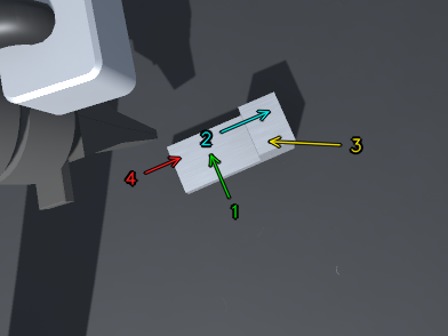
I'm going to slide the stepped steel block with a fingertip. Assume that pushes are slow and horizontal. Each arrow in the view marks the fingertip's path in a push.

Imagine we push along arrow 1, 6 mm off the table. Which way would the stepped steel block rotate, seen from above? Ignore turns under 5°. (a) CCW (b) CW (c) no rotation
b
